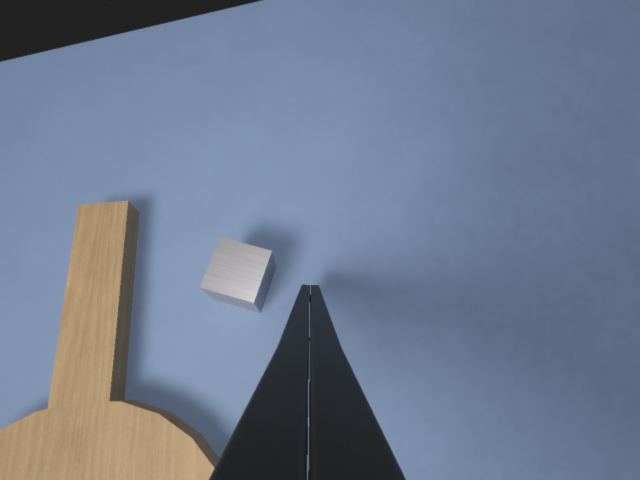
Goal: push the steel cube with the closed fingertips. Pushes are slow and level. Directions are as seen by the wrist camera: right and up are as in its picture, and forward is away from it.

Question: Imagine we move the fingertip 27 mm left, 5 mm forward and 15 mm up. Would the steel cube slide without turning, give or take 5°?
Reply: No

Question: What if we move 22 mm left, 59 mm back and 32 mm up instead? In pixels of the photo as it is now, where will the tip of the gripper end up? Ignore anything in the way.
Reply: (236, 225)
